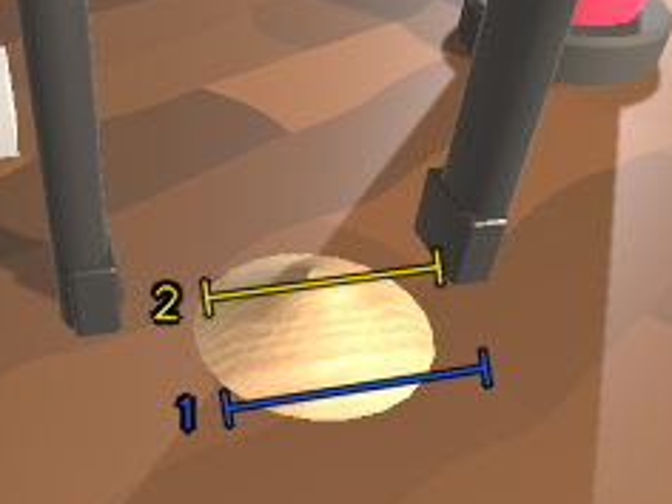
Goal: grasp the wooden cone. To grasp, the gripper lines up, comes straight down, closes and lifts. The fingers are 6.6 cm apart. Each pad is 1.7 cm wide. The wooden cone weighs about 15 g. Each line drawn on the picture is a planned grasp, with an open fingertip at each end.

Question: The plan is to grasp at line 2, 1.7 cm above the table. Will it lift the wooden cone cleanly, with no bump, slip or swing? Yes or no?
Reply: No
